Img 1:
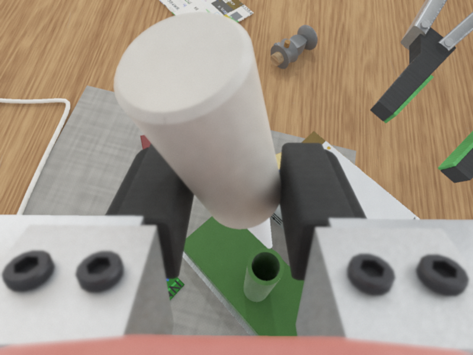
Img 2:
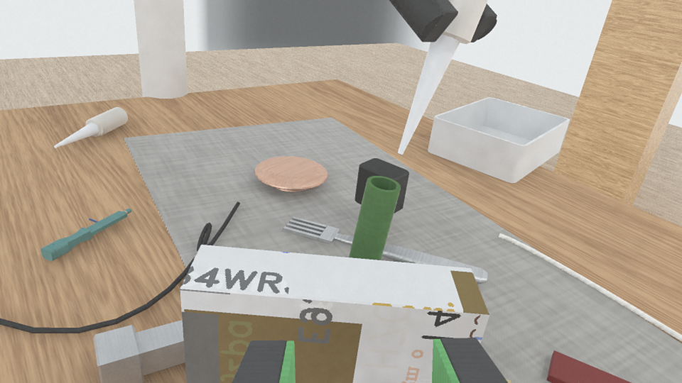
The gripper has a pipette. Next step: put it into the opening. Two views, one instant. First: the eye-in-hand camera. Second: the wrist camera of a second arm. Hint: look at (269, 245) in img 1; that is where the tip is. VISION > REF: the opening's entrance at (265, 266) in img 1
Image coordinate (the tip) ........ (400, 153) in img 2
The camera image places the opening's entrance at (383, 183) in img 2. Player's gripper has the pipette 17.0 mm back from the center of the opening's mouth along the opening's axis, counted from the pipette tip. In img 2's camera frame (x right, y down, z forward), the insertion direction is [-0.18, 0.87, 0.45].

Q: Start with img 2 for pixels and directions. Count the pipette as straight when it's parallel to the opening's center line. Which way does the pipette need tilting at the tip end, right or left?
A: Right

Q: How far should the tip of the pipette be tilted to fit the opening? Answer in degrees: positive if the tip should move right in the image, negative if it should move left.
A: +6.9°

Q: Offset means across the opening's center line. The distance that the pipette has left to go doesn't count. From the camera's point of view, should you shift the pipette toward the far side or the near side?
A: The far side

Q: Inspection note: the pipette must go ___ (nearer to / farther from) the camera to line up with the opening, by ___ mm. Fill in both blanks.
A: Farther from, 2.4 mm

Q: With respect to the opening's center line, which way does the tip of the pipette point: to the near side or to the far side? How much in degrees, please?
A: near side, 10.5°

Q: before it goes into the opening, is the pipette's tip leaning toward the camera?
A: yes

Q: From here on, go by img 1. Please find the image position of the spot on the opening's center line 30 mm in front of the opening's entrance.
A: (273, 248)

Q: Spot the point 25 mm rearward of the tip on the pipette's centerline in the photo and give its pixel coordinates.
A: (259, 225)

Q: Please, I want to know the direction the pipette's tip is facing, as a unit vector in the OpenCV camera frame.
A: [0.21, 0.44, 0.87]

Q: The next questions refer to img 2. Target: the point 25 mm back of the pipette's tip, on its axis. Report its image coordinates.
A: (422, 98)

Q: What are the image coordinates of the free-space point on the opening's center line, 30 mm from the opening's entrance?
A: (399, 121)

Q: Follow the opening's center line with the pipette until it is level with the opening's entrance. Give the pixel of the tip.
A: (391, 187)

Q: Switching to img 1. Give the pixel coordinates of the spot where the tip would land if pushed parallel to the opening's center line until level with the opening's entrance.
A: (265, 255)

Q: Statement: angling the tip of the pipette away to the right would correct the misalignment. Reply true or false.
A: false

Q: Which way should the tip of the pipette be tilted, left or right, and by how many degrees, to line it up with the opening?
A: Left, 12.5 degrees
